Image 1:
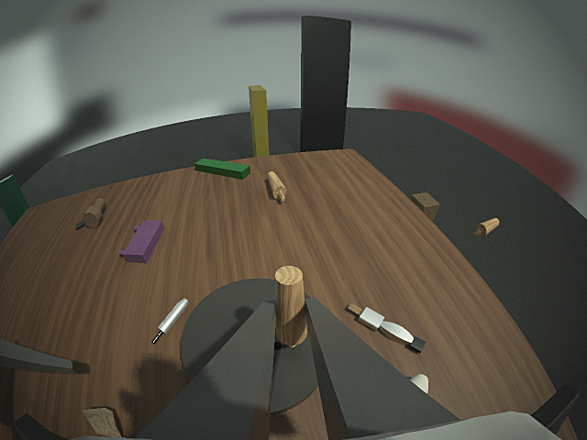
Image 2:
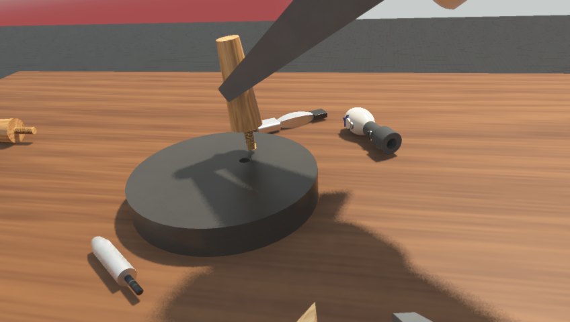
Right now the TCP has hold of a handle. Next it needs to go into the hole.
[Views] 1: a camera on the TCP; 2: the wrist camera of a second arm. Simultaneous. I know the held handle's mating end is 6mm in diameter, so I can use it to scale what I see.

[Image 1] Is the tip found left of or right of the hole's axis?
Right

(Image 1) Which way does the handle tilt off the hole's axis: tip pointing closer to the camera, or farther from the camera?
Closer

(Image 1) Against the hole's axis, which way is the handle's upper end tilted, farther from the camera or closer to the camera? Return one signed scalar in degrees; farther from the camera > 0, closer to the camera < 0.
6.3

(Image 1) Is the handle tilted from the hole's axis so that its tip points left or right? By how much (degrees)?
Right, 0.5°
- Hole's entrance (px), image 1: (276, 345)
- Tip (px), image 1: (292, 343)
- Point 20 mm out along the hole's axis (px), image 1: (275, 334)
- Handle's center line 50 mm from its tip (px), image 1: (290, 301)
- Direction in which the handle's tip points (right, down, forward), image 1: [0.02, 0.85, 0.53]
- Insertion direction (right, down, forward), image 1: [0.00, 0.78, 0.62]
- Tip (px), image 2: (251, 148)
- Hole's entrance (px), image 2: (244, 159)
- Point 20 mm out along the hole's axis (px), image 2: (241, 131)
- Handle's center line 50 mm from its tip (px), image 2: (235, 73)
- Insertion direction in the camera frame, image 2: [0.06, 0.87, 0.48]
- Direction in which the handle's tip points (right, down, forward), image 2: [0.16, 0.88, 0.45]
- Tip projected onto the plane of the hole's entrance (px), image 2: (252, 152)
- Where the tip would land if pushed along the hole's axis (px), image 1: (292, 344)
